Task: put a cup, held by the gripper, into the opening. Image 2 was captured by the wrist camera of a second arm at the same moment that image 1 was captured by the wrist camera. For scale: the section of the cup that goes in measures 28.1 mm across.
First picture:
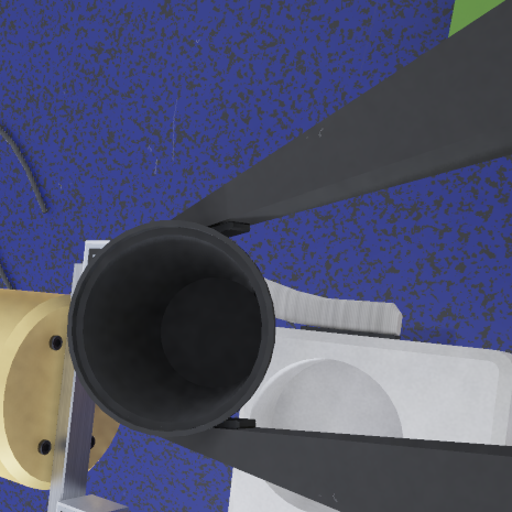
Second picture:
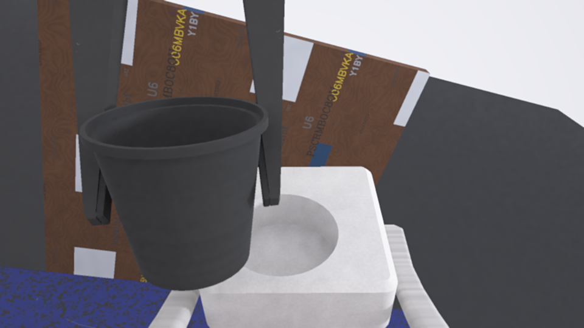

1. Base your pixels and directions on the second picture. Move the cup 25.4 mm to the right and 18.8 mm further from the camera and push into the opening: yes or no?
No. Swing the cup's back end 2.2° to the left and 13.4° nearer to the camera, pivoting on its leading end. Then make that move, and push it straight in.

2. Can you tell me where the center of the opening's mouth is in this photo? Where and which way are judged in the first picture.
(320, 436)

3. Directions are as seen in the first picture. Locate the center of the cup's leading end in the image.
(214, 332)

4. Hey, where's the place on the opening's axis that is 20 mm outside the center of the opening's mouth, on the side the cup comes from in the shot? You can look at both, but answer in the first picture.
(287, 443)

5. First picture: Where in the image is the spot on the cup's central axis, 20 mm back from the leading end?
(190, 330)

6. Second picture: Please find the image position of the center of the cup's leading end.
(195, 254)

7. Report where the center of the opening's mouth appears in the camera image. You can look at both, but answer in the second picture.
(282, 230)

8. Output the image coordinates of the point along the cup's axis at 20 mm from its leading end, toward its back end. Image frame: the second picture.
(187, 186)

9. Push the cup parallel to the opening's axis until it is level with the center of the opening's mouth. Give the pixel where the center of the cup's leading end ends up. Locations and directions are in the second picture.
(203, 290)

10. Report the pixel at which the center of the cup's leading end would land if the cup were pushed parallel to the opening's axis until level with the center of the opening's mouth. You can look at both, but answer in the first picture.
(241, 335)
